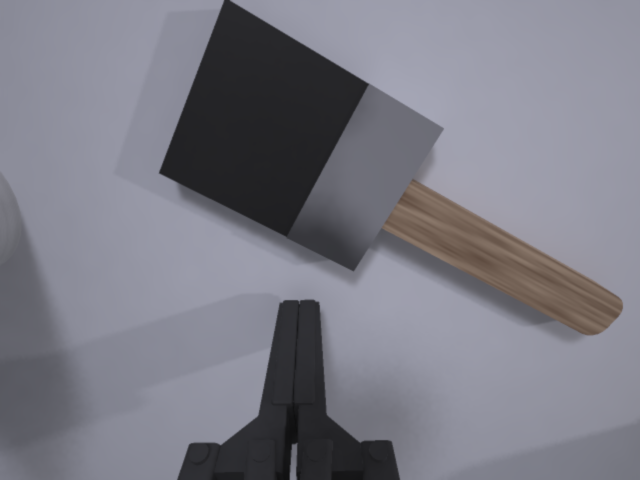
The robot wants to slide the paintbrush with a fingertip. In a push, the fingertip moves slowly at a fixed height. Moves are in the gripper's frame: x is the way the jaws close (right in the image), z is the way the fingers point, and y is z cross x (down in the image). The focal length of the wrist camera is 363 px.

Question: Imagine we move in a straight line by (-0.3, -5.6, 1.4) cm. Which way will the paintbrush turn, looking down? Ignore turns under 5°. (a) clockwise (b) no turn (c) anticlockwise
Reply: a

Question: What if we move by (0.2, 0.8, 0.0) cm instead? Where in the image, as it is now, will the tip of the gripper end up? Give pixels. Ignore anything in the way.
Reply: (306, 335)
